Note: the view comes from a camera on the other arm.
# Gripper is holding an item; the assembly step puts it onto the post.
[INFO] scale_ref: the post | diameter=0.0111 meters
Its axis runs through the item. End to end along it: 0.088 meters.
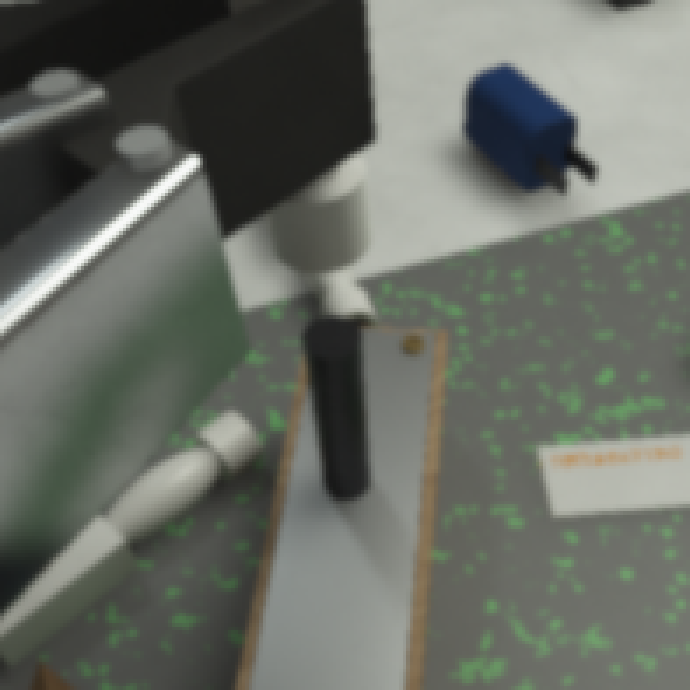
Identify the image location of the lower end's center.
[322, 243]

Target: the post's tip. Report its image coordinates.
[332, 336]

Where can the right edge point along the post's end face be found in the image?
[362, 334]

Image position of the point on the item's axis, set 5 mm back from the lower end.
[318, 215]

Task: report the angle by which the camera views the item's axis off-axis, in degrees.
55°

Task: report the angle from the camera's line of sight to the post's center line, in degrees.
46°

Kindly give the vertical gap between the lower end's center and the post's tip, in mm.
20.3 mm

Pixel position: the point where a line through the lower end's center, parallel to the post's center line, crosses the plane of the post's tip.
[332, 336]
